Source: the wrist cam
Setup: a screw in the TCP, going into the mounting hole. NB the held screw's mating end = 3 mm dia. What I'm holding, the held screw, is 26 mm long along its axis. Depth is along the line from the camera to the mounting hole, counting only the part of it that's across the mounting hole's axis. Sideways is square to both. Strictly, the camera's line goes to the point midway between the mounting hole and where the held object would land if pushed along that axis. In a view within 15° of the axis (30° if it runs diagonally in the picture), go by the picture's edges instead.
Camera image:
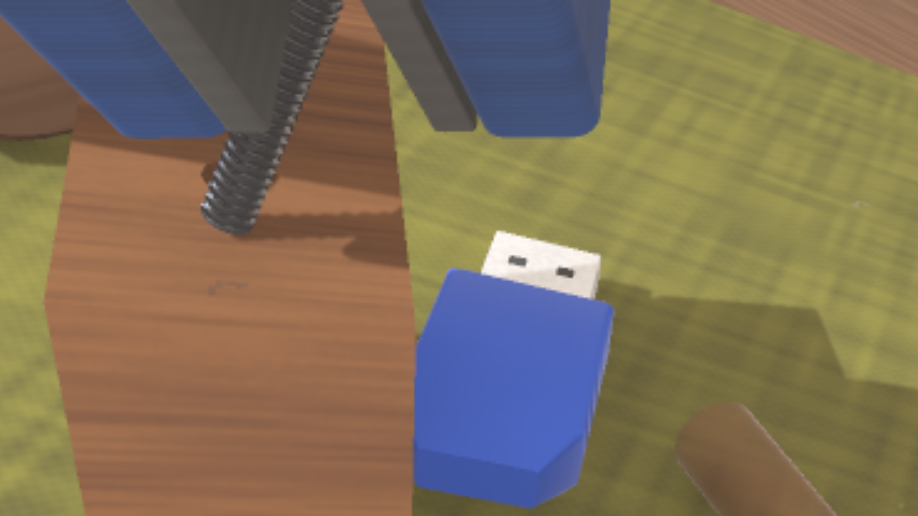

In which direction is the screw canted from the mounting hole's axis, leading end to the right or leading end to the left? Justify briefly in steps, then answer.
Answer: Leading end at (226, 220)
10 mm back along its center line: (279, 84)
If it were straight, that would be at (212, 61)
The difference has a component of 66.2 px to the right
At about 20.09 px/mm, that's 66.2 / 20.09 = 3.3 mm
Its top leans asin(3.3 / 10) = 19° that way, so its leading end points to the left
Answer: left
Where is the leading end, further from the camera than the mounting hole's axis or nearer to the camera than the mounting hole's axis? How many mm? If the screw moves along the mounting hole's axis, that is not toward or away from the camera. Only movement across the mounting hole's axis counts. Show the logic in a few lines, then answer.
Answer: Leading end at (226, 220), mounting hole at (241, 177)
Gap along the axis ≈ 0.6 mm
Pushed straight in, it lands at (226, 228)
Its miss has a component of 52.4 px nearer to the camera
Scale that way ≈ 8.54 px/mm
Offset = 52.4 / 8.54 = 6.1 mm
Answer: 6.1 mm nearer
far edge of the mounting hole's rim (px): (239, 159)
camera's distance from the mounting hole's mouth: 10.4 cm
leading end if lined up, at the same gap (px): (240, 169)
